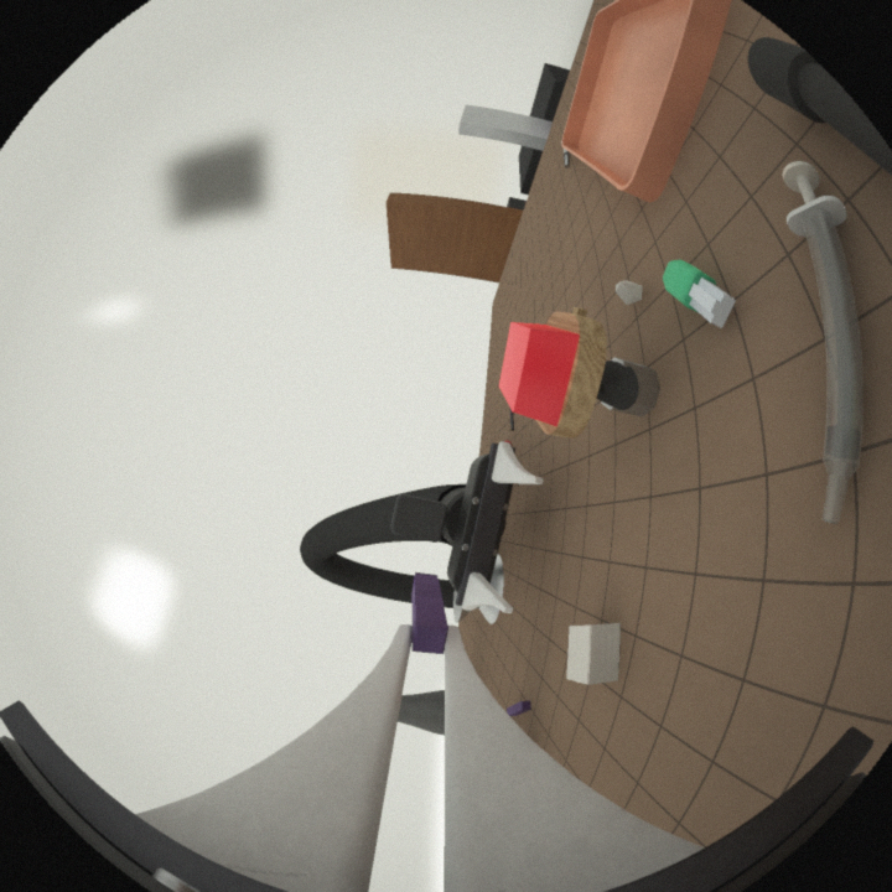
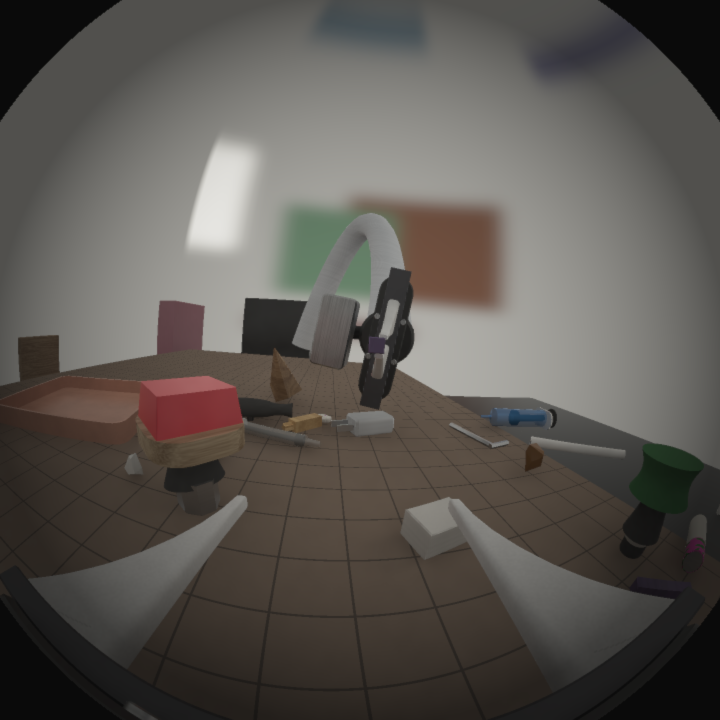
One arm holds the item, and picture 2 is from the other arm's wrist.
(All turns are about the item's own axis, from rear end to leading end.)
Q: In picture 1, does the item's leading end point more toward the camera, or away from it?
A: away
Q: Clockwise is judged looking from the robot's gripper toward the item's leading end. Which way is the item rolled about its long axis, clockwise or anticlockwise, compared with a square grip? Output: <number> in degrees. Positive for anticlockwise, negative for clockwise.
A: -9
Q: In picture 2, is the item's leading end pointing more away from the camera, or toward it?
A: toward
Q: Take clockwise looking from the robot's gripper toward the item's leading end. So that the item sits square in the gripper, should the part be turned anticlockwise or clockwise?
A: anticlockwise
